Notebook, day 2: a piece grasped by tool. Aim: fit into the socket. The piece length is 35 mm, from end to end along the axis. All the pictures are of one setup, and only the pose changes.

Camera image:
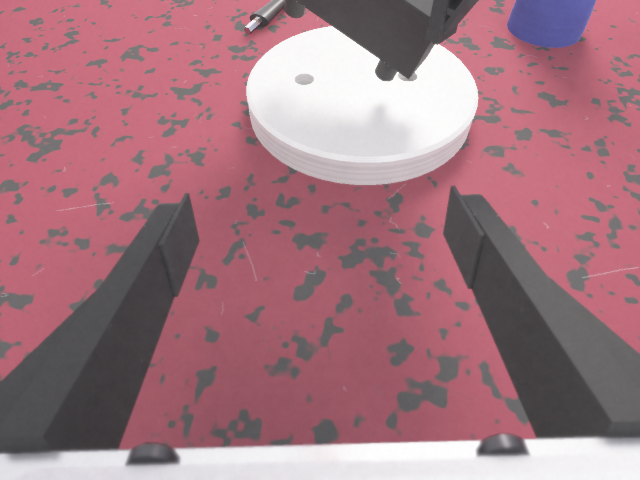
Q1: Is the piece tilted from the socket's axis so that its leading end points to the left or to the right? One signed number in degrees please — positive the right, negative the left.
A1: -16
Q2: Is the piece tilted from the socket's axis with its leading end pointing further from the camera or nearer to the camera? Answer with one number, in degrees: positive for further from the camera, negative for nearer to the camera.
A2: 10
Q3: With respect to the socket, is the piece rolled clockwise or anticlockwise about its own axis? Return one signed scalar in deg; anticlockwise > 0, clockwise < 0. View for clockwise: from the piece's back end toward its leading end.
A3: -34
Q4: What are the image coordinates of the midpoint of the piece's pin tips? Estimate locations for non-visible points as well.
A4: [338, 43]

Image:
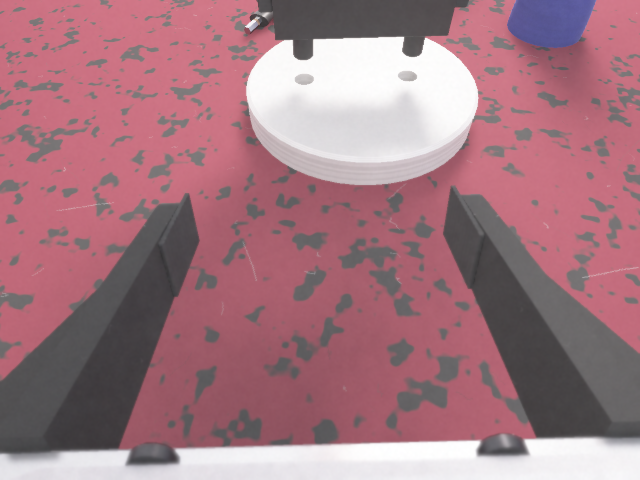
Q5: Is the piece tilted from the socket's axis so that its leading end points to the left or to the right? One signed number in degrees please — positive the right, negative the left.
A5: 0
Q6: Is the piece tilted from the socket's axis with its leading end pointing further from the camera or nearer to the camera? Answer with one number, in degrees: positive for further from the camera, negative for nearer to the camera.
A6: 0
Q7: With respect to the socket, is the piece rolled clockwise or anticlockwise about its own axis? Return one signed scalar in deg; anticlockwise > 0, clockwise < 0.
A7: 0
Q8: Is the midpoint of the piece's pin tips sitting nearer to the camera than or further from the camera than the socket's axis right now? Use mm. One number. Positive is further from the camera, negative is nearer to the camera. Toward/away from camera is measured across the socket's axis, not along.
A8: 0.0
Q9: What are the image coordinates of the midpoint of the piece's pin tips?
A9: [357, 54]

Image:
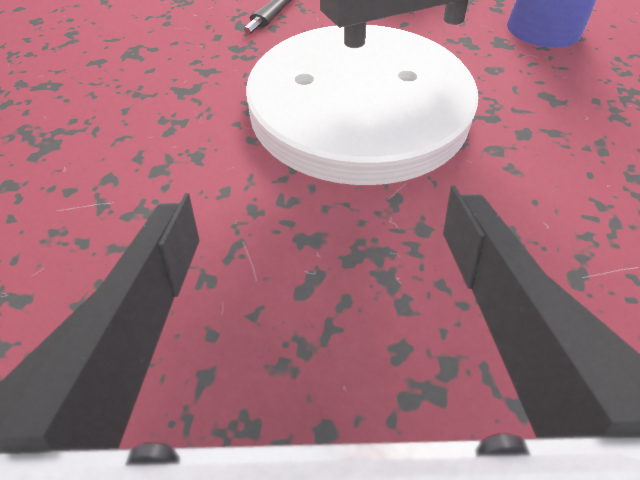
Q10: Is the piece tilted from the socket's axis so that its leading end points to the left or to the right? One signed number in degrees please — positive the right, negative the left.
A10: 3
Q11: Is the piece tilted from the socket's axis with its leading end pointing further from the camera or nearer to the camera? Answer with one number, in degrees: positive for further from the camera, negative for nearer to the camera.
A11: -4
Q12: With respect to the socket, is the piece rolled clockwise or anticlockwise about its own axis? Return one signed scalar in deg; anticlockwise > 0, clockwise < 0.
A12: 20
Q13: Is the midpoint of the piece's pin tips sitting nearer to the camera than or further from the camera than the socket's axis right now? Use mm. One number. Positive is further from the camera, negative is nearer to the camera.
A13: 4.2
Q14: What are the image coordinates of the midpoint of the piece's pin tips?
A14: [405, 32]

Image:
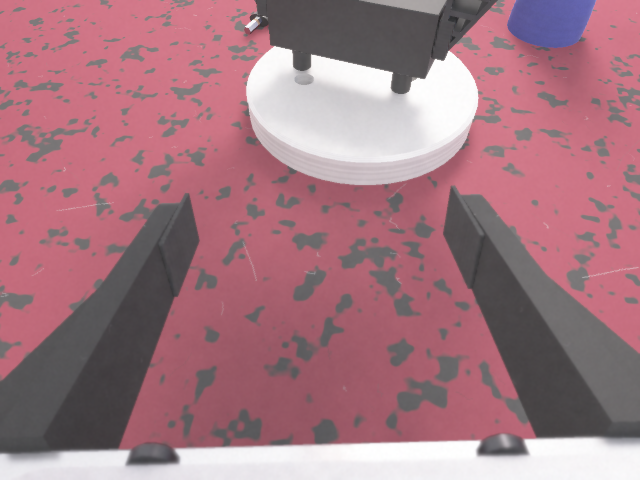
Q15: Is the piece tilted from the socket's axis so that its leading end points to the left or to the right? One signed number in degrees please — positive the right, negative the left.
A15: 0
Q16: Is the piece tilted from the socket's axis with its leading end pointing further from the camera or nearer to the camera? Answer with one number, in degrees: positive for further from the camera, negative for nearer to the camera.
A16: -2
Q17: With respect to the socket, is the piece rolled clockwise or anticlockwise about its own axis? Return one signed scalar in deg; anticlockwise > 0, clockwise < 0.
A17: -26
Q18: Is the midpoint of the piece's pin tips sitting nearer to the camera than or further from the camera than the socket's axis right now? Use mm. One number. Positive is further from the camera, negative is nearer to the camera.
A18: -1.5
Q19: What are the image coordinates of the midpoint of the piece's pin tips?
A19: [349, 77]

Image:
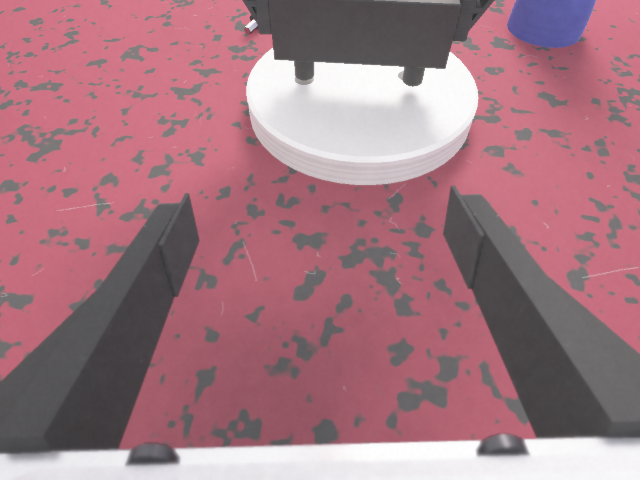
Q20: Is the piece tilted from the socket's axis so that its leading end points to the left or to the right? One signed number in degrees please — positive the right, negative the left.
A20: 0
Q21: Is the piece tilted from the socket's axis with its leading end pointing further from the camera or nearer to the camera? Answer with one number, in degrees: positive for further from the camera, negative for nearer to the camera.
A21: 0
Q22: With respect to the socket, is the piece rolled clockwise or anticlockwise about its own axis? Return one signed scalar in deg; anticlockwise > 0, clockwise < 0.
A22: -9
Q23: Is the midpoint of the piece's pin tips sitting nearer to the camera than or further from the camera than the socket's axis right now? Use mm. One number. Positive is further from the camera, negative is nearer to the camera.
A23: -6.3
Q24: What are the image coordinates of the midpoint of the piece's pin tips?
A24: [357, 78]

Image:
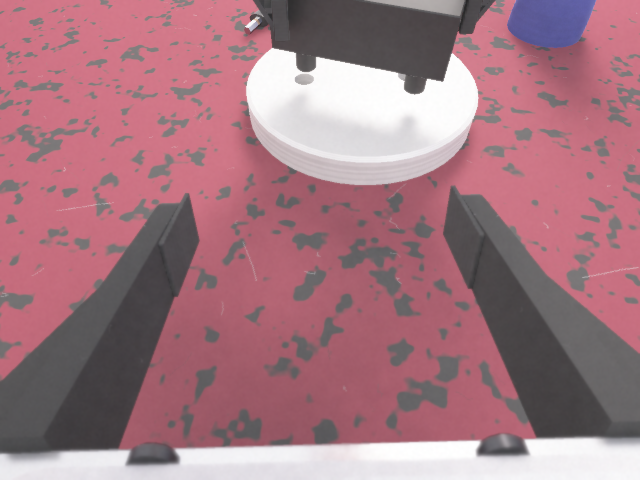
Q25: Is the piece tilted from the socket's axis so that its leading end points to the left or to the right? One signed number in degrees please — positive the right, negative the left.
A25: 0
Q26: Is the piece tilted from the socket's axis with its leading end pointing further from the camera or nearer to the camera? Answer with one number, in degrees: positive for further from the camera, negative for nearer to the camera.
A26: 3
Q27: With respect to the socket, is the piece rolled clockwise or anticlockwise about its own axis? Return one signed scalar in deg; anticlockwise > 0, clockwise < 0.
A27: -22
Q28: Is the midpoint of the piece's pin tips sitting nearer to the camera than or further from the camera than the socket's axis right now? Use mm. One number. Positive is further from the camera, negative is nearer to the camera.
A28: -11.8
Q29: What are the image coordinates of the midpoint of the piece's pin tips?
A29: [358, 77]
